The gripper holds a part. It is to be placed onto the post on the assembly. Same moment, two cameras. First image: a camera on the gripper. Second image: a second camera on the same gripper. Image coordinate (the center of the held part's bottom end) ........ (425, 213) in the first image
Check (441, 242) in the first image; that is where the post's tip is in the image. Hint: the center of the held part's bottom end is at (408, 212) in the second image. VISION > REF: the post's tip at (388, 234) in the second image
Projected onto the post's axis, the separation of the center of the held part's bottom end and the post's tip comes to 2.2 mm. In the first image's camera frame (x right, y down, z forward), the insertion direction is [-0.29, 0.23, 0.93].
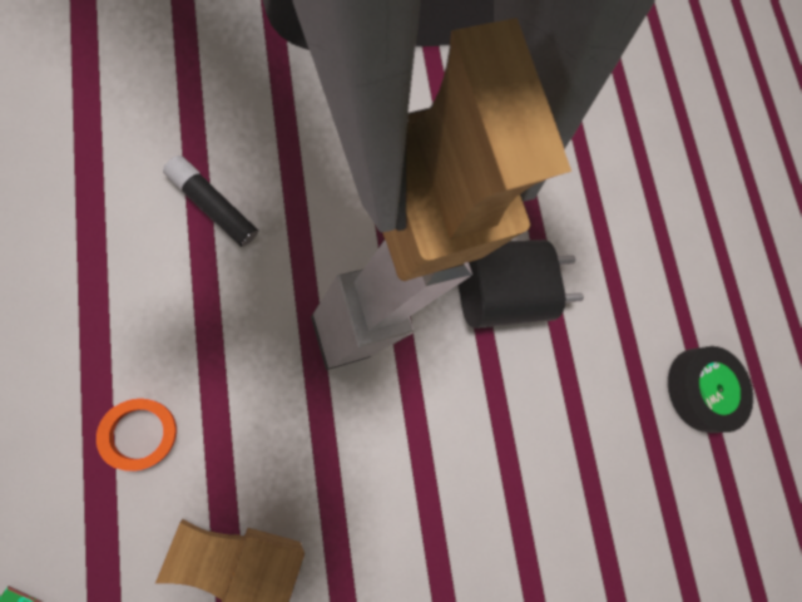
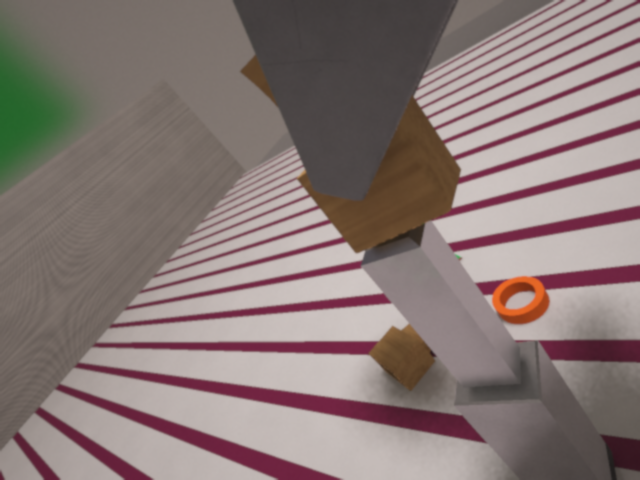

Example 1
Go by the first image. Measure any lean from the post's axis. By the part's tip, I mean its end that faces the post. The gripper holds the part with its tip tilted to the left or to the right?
The tip is tilted to the right.
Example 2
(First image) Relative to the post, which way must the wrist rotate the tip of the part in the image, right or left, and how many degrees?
Left, 6 degrees
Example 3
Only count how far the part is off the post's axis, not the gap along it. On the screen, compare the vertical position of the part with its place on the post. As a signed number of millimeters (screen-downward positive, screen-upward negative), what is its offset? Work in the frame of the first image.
-4.8 mm
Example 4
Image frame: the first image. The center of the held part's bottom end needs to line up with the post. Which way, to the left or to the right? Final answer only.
Right
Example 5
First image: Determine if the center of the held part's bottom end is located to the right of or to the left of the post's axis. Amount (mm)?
Left, 4.2 mm
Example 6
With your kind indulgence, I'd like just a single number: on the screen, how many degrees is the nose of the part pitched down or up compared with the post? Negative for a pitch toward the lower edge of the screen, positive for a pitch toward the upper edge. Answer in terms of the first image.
+7°
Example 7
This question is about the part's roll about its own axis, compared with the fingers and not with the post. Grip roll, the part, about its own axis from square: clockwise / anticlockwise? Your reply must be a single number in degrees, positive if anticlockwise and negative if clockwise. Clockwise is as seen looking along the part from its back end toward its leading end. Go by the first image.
2
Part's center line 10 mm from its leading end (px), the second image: (382, 175)
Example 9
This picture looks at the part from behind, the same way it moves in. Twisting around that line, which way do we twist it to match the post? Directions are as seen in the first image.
Clockwise.
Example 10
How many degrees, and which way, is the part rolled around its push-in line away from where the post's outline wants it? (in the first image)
2° counterclockwise.
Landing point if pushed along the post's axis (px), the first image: (421, 217)
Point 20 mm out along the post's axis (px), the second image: (336, 166)
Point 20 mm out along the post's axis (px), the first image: (484, 201)
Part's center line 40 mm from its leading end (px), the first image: (499, 118)
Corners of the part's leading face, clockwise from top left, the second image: (376, 212), (462, 168), (452, 211), (354, 255)
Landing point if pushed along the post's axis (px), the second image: (413, 219)
